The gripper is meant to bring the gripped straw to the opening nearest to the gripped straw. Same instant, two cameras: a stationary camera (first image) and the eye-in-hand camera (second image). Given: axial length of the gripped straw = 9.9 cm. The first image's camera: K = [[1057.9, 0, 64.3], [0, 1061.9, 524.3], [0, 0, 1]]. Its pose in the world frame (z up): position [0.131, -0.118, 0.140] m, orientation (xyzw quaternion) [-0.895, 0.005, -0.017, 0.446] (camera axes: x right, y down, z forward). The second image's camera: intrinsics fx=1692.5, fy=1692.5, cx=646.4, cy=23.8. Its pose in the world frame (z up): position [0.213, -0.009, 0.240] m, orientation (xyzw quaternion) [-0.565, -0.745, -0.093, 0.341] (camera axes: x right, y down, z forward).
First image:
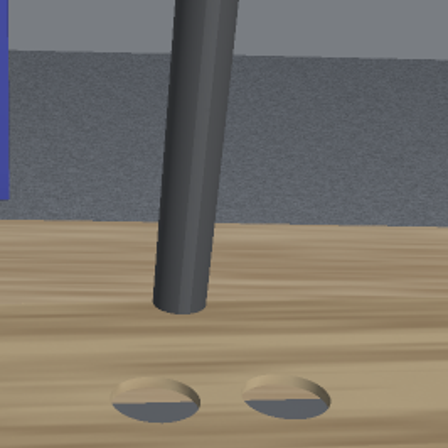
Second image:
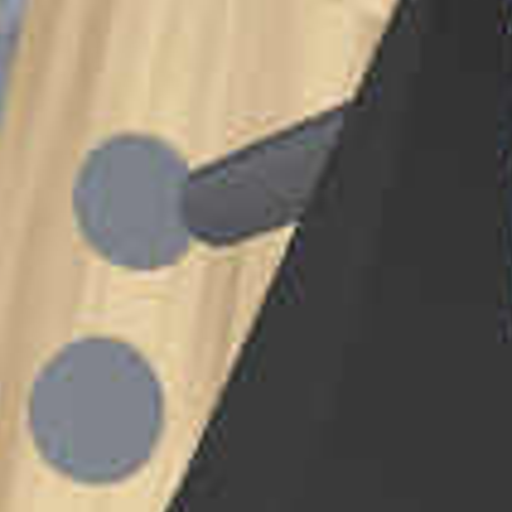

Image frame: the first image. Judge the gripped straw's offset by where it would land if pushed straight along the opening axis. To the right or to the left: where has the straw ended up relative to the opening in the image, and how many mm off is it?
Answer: To the right, 3 mm
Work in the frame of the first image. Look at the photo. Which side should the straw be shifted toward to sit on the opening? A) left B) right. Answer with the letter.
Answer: A
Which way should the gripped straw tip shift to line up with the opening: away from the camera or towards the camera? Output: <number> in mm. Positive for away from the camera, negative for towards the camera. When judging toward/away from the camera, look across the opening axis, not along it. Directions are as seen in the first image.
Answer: -3
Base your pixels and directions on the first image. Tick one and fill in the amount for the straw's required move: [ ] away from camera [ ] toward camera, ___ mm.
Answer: Toward camera, 3 mm
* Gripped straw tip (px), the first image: (179, 302)
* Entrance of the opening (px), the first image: (155, 399)
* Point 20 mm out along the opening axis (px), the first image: (163, 304)
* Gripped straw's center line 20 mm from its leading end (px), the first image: (189, 196)
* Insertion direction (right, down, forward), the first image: [-0.03, 0.80, 0.60]
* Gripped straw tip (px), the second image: (218, 204)
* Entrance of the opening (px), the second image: (142, 200)
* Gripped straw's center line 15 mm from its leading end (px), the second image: (276, 181)
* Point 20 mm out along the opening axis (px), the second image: (209, 171)
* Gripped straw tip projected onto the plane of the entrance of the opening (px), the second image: (154, 230)
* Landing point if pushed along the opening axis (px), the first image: (170, 393)
